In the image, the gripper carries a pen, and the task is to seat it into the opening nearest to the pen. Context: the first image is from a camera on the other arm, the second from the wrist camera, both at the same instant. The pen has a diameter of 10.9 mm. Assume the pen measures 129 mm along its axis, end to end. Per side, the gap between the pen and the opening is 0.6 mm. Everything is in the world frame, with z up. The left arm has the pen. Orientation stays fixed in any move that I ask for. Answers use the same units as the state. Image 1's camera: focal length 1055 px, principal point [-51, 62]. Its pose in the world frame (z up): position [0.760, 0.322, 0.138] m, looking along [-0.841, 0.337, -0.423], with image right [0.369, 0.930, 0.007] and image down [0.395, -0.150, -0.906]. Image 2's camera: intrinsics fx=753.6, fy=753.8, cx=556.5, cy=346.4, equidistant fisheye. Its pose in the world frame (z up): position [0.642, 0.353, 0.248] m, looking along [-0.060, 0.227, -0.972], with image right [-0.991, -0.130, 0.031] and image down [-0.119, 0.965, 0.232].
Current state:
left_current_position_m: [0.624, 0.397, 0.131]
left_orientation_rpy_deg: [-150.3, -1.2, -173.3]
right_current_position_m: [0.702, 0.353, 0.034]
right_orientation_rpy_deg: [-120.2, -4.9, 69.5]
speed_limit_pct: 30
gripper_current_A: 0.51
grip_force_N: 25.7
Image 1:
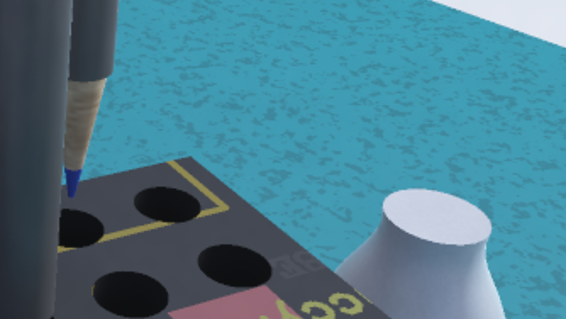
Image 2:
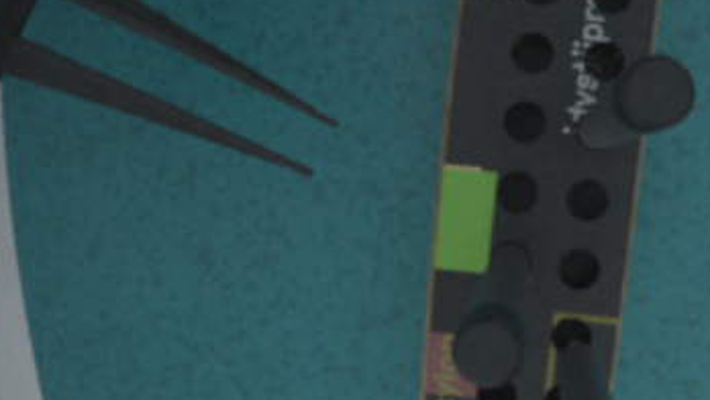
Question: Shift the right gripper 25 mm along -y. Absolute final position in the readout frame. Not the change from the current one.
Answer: [0.702, 0.328, 0.034]

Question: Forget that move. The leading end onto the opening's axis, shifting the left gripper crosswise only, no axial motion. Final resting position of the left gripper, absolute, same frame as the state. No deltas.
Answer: [0.624, 0.397, 0.131]
